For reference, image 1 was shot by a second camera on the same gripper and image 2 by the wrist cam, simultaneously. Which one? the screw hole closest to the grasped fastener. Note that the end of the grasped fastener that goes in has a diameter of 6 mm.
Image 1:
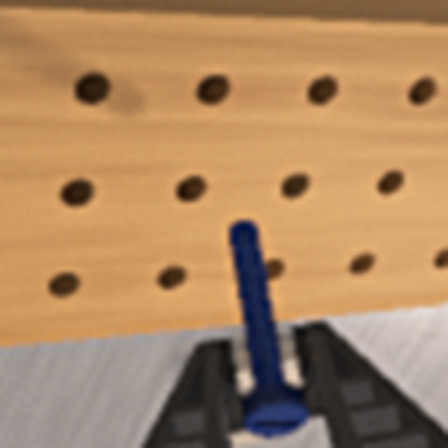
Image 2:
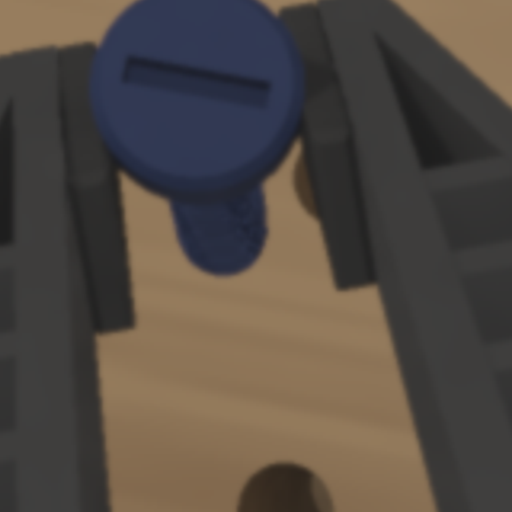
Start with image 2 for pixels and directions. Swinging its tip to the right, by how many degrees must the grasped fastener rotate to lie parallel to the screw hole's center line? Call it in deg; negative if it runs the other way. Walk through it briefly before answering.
Tip at x=222, y=232
30 mm back along its center line: x=204, y=130
If it were straight, that would be at x=100, y=230
The difference has a component of 99.0 px to the right
At about 17.3 px/mm, that's 99.0 / 17.3 = 5.7 mm
Its rear end leans asin(5.7 / 30) = 11° that way, so its tip points to the left
Answer: 11
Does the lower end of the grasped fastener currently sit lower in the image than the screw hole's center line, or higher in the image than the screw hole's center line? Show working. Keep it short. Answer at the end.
Tip at x=222, y=232, screw hole at x=340, y=177
Gap along the axis ≈ 19.0 mm
Pushed straight in, it lands at x=284, y=233
Its miss has a component of 55.9 px toward the bottom of the picture
Scale that way ≈ 14.37 px/mm
Offset = 55.9 / 14.37 = 3.9 mm
Answer: lower
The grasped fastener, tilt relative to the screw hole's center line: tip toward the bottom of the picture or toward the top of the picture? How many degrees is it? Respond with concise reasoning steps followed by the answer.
Tip at x=222, y=232
30 mm back along its center line: x=204, y=130
If it were straight, that would be at x=100, y=230
The difference has a component of 100.8 px toward the top of the picture
At about 18.05 px/mm, that's 100.8 / 18.05 = 5.6 mm
Its rear end leans asin(5.6 / 30) = 11° that way, so its tip points toward the bottom of the picture
Answer: 11 degrees down
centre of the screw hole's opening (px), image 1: x=191, y=189
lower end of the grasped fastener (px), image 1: x=242, y=228
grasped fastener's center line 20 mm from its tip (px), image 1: x=258, y=315
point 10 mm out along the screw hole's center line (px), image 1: x=206, y=219
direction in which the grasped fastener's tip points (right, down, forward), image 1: [-0.15, -0.77, 0.62]
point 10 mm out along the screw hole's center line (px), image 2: x=312, y=174
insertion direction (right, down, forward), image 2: [0.22, 0.16, 0.96]
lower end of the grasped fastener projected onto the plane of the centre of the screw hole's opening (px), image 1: x=211, y=170
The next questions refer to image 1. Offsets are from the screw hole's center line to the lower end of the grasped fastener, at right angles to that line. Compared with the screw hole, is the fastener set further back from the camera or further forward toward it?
Further forward
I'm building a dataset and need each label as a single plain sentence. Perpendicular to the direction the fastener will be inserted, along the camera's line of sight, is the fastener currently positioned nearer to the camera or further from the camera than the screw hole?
It is positioned nearer to the camera.
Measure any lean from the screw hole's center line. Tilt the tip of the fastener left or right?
Left
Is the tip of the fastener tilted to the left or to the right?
The tip is tilted to the right.
